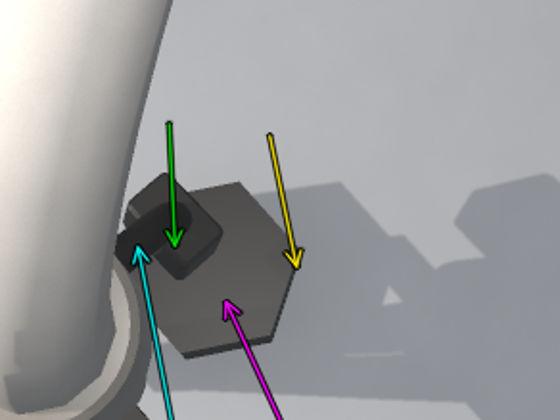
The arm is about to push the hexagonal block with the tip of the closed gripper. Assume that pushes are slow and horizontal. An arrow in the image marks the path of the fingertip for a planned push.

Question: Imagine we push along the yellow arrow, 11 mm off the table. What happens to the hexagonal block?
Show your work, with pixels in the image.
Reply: The push goes from (269, 135) to (296, 266).
In the image, it goes mostly down.
The center of mass is at (212, 272).
The push's line passes right of the center of mass.
Pushing down, right of the center of mass, turns it clockwise.
Answer: It slides, and turns clockwise by about 15° (seen from above).
